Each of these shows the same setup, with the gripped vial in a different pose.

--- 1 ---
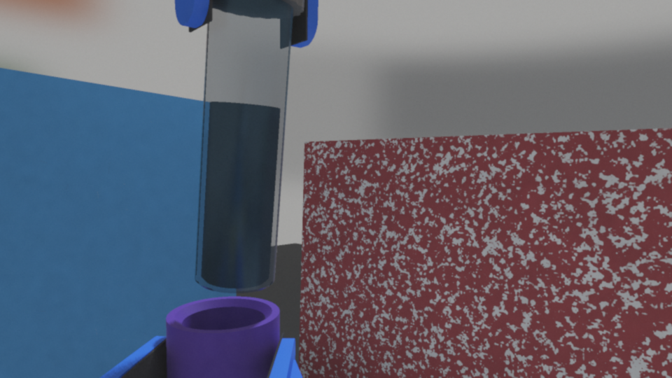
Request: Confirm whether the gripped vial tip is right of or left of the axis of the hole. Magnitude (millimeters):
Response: 3.1 mm right

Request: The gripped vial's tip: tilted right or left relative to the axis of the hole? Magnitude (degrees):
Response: 4° left

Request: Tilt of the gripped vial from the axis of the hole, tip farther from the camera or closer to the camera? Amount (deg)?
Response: 4° farther
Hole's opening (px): (224, 312)

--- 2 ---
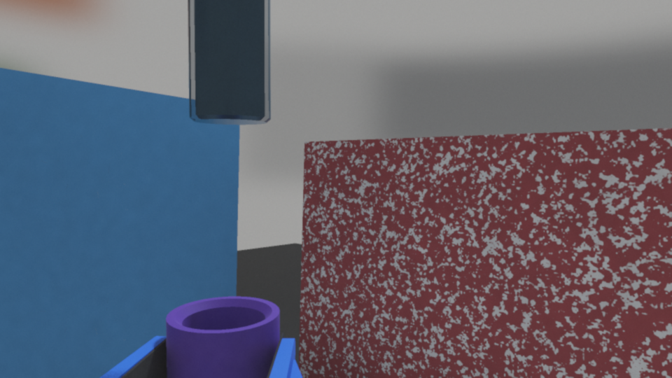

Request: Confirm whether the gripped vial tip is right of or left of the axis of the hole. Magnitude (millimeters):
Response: 2.2 mm right

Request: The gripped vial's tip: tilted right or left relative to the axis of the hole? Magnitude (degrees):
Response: 0°

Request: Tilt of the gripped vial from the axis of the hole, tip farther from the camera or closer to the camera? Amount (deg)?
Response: 0°
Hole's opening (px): (224, 312)

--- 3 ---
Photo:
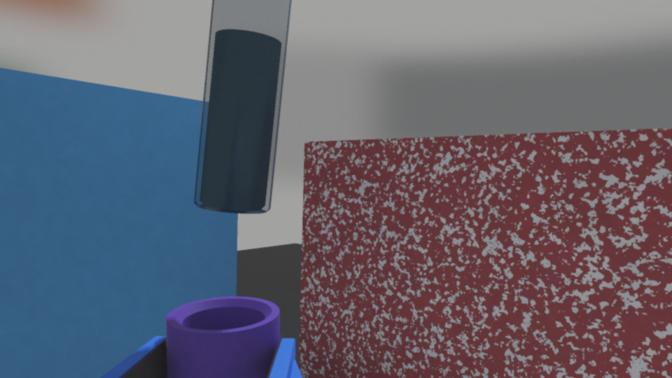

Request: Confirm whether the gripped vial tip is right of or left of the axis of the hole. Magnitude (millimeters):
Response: 2.5 mm right

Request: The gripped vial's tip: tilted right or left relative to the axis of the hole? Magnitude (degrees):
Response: 6° left
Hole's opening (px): (224, 312)
